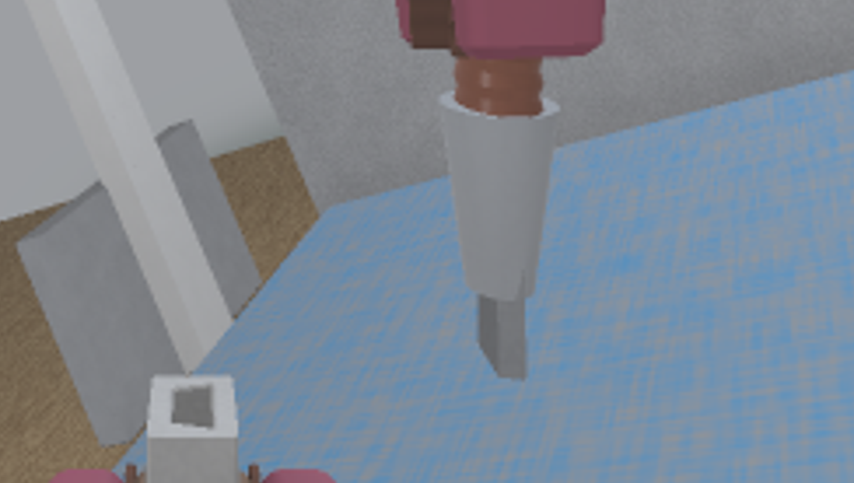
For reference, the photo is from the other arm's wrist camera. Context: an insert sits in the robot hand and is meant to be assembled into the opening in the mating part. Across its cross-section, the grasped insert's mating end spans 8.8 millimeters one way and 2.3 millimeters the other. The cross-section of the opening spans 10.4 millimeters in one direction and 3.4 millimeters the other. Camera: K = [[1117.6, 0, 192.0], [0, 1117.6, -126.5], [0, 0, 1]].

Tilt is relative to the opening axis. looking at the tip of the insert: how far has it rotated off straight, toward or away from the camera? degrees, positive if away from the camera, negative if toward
+6°

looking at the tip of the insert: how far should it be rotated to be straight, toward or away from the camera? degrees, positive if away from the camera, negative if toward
-6°

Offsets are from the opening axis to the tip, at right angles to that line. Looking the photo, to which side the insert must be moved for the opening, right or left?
Left

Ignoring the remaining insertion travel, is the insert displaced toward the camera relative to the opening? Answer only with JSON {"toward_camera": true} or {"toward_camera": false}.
{"toward_camera": false}

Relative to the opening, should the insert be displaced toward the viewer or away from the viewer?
Toward the viewer
